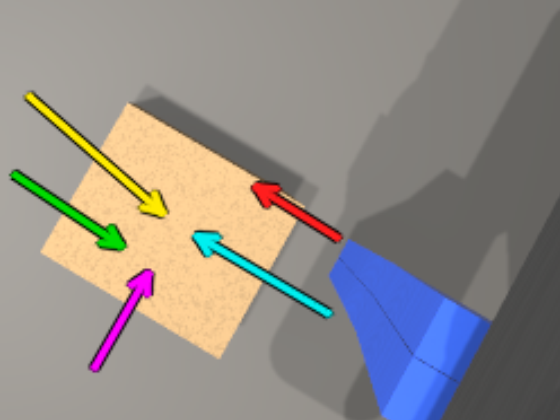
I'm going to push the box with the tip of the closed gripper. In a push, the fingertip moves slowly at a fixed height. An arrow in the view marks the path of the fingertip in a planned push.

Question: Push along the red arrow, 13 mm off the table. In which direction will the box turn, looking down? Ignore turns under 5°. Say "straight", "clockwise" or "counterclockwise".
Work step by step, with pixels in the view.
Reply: The push goes from [337, 237] to [256, 187].
In the view, it goes mostly left.
The center of mass is at [172, 220].
The push's line passes above the center of mass.
Pushing left, above the center of mass, turns it counterclockwise.
Answer: counterclockwise
